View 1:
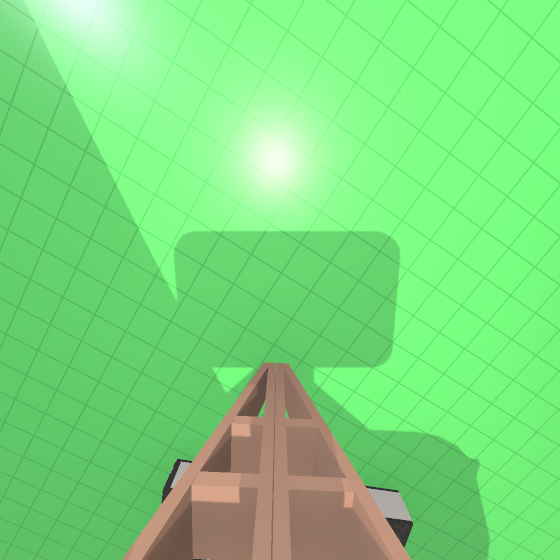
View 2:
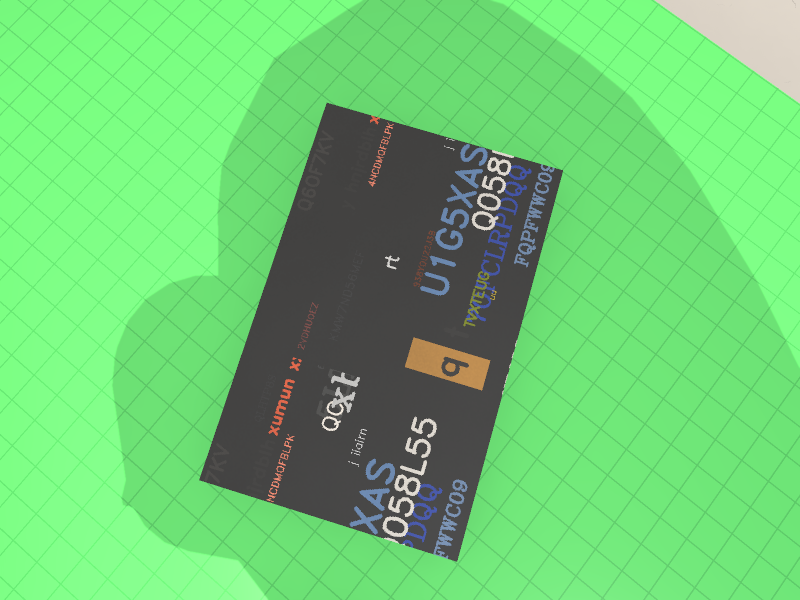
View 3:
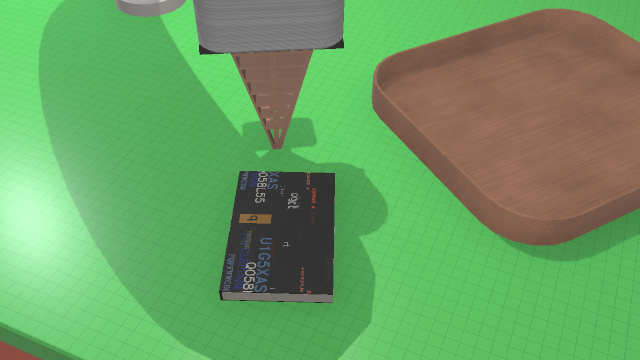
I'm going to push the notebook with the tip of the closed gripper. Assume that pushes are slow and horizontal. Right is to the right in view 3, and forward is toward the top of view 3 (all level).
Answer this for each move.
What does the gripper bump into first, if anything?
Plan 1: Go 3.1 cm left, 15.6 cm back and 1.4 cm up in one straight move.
The notebook
